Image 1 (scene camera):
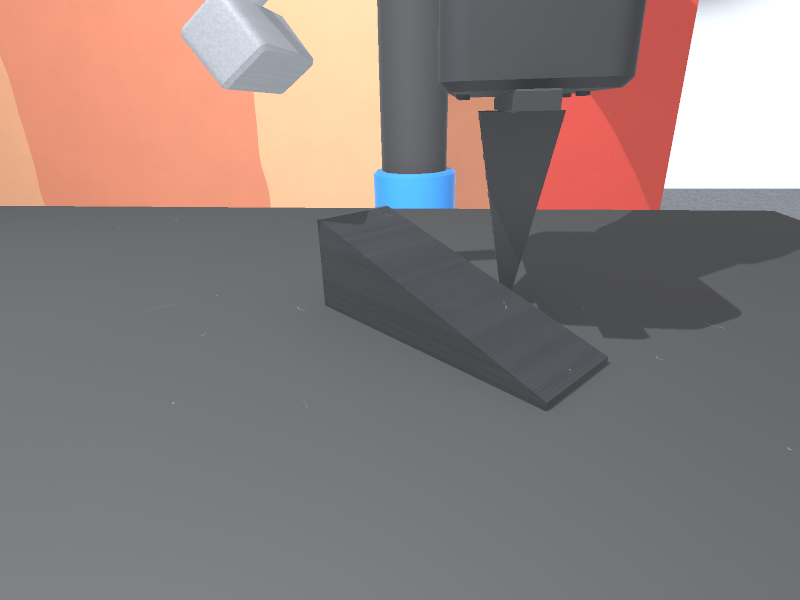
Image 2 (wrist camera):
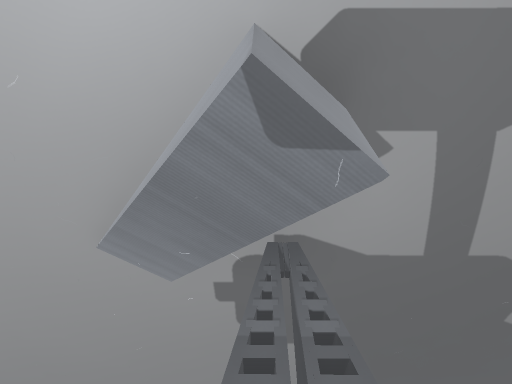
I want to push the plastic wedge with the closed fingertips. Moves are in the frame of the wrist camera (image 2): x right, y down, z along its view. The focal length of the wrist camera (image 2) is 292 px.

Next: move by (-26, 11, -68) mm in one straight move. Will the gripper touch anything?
No.

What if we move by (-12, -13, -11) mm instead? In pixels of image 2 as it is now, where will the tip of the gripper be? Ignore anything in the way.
(252, 218)

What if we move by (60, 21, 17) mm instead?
(404, 283)

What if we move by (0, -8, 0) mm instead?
(282, 226)
